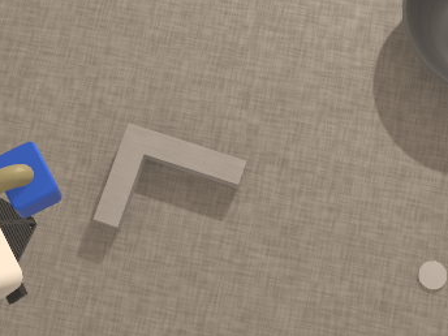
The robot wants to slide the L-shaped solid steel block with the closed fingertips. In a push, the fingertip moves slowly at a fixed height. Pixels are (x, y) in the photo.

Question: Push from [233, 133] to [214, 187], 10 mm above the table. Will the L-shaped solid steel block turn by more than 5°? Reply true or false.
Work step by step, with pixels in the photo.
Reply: In the photo, it goes mostly down.
The center of mass is at [159, 168].
The push's line passes right of the center of mass.
Pushing down, right of the center of mass, turns it clockwise.
Answer: true
